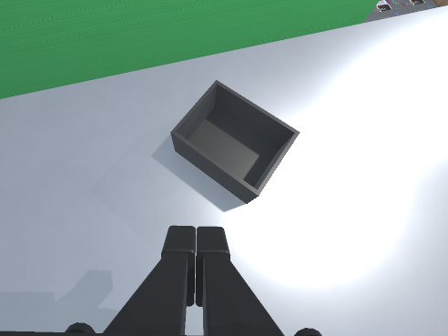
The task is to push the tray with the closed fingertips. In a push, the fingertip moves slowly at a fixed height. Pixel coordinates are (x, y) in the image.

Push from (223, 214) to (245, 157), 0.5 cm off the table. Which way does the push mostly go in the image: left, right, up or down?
up

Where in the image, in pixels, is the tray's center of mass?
(231, 144)

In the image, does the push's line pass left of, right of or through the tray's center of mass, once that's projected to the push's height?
Right of it

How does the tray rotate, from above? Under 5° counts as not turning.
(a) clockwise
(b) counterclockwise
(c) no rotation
b
